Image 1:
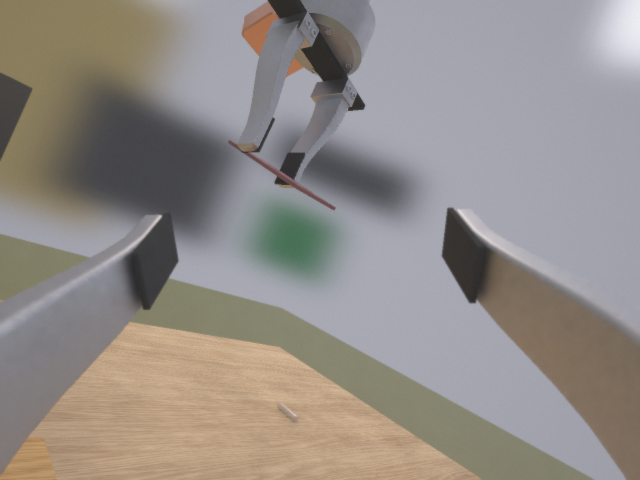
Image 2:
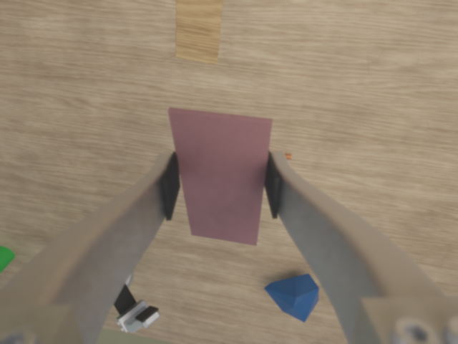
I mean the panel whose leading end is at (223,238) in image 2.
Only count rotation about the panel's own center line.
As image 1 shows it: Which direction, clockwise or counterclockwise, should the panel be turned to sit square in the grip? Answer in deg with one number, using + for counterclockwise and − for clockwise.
-11.6
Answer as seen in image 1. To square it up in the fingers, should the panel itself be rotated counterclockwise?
No
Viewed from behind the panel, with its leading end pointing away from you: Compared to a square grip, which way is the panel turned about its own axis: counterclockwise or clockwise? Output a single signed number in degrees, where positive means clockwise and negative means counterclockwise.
11.6
